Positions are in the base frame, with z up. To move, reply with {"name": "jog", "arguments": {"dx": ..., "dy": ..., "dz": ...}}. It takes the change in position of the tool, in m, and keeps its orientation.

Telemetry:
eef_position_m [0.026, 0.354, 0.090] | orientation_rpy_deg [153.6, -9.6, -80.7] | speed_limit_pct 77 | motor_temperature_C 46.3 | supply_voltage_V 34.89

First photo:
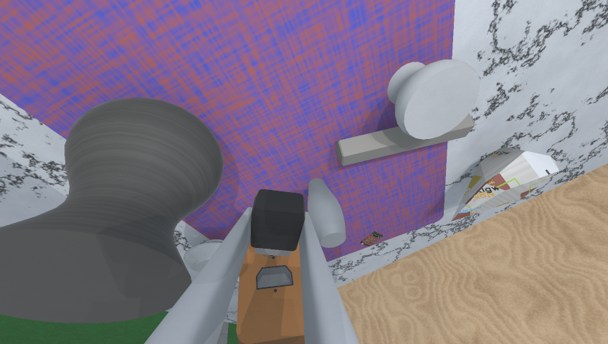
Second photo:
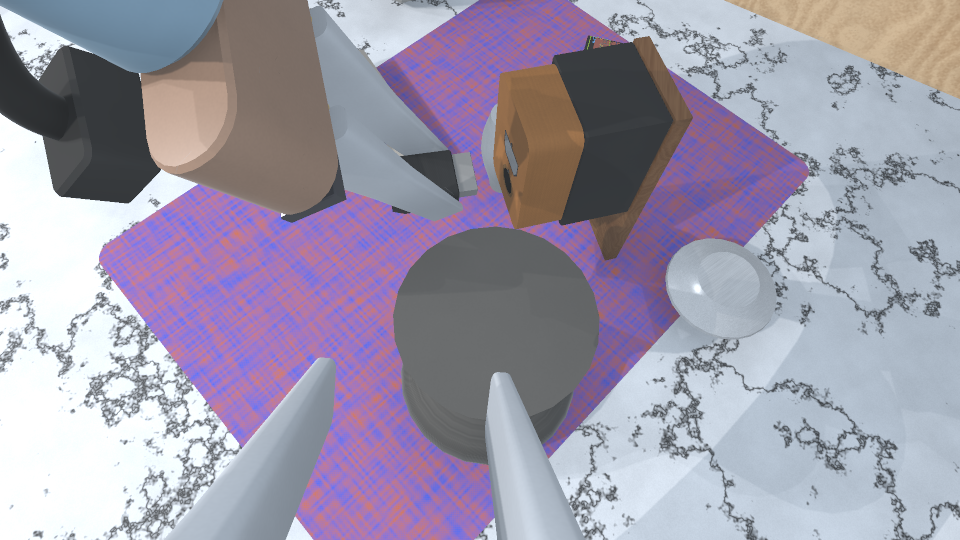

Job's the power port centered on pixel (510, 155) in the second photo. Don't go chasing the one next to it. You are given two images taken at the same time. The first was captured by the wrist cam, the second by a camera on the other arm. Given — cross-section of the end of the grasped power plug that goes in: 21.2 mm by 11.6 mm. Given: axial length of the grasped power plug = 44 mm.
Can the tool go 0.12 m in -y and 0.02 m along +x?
{"name": "jog", "arguments": {"dx": 0.020, "dy": -0.120, "dz": 0.000}}
